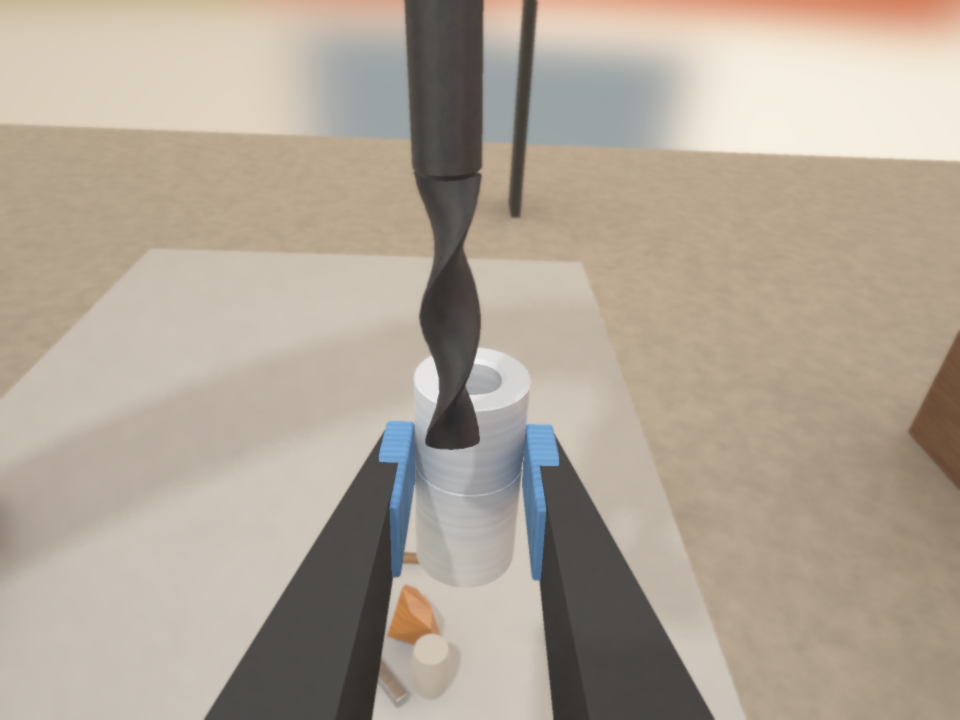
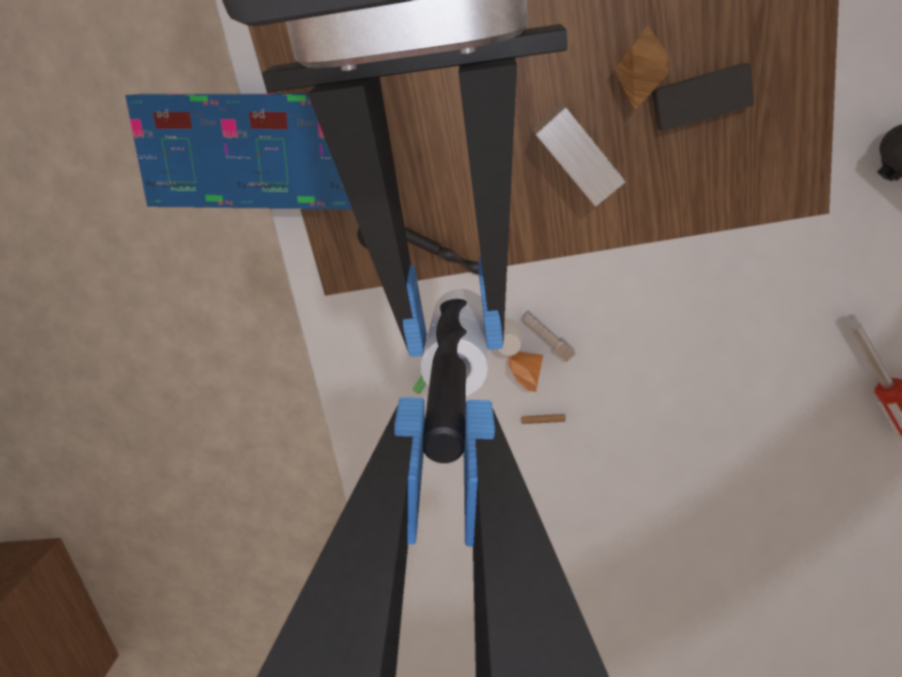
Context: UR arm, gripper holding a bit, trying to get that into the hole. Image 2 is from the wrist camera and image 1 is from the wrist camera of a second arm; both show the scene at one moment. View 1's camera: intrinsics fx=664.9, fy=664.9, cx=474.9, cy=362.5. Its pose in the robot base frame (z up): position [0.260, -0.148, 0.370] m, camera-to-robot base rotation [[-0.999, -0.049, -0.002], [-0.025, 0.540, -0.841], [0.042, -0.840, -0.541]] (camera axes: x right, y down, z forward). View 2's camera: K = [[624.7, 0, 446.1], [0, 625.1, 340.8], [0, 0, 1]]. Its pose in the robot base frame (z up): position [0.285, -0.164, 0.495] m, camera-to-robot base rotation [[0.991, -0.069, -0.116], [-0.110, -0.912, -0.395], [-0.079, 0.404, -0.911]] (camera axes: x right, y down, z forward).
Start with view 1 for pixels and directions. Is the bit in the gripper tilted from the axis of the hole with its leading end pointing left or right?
Right
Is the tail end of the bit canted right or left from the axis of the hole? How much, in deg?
2 degrees left
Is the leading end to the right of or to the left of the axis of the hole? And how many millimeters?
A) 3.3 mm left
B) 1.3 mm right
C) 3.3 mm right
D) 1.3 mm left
A
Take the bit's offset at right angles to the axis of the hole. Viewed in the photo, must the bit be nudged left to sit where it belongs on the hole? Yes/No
No
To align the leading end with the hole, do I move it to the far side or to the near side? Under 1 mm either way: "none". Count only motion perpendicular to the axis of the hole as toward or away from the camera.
Far side
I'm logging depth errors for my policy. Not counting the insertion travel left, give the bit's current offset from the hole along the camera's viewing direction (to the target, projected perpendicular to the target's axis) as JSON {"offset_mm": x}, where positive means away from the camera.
{"offset_mm": -26.3}
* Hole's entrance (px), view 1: (472, 375)
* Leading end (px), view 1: (452, 441)
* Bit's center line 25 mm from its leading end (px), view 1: (450, 313)
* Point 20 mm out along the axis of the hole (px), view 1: (476, 289)
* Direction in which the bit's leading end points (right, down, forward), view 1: [0.00, 0.85, 0.52]
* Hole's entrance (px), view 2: (453, 369)
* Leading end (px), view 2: (453, 304)
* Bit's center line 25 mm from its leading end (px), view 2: (451, 335)
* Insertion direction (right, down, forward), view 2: [0.07, -0.42, 0.90]
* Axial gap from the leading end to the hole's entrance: 3.1 mm
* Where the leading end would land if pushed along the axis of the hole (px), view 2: (454, 301)
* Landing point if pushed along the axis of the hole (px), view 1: (452, 455)
